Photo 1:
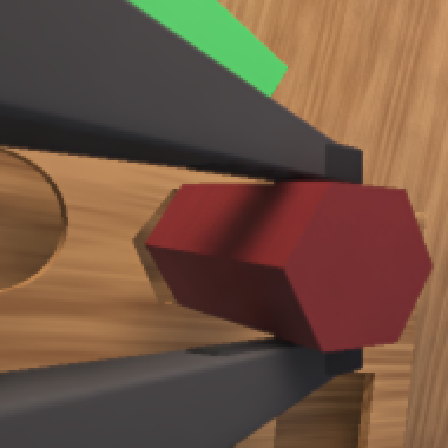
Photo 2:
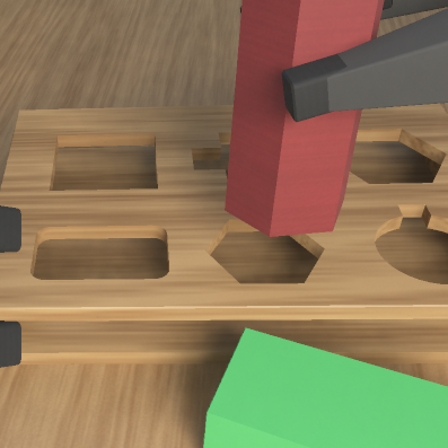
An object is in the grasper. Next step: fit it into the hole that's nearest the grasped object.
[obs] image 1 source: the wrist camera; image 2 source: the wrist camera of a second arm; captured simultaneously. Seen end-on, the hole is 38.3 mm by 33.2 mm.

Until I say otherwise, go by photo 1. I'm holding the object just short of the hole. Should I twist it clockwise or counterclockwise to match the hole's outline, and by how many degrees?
Clockwise, 7 degrees.
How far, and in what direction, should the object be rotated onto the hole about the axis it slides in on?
7 degrees clockwise
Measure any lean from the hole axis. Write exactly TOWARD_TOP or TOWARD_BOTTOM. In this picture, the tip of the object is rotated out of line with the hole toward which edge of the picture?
TOWARD_TOP
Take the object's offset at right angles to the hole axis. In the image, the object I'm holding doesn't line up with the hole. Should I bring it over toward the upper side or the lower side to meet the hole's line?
lower
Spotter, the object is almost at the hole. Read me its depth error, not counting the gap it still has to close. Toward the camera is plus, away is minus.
+3.7 mm
